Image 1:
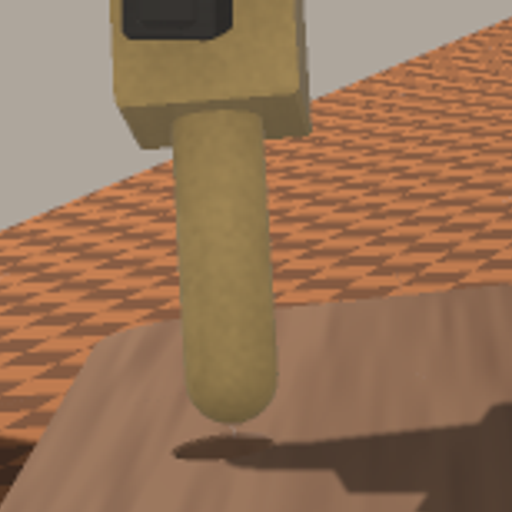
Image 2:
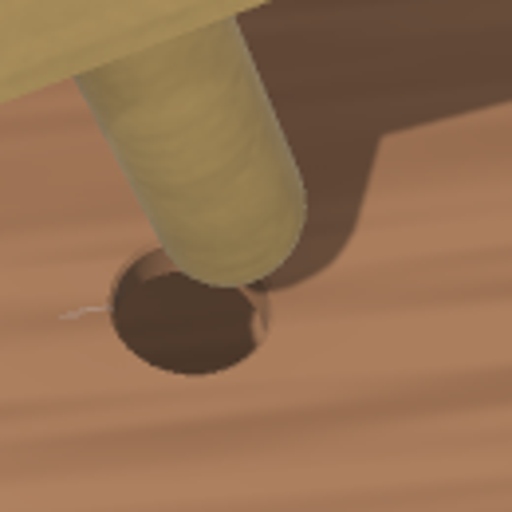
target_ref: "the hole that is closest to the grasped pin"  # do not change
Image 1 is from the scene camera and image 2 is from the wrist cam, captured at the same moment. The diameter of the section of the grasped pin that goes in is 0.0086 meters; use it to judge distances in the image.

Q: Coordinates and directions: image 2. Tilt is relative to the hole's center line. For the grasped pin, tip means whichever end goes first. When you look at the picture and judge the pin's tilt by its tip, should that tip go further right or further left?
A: The tip should go further left.
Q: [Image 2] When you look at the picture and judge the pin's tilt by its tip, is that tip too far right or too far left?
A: The tip is too far right.
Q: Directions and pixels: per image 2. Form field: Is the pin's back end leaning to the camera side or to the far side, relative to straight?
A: The back end leans 6° to the camera side.
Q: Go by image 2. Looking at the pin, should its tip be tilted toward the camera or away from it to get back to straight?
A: toward
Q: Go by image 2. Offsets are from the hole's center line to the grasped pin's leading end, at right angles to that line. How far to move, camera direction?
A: 2 mm toward the camera.
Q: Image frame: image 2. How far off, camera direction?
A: 2 mm too far from the camera.
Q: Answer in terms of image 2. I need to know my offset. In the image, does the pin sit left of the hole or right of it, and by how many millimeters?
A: Right of it, 3 mm
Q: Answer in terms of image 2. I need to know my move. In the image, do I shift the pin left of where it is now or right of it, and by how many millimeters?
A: Left of it, 3 mm
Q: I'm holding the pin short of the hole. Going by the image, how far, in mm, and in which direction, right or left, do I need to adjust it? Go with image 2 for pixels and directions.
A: 3 mm, left
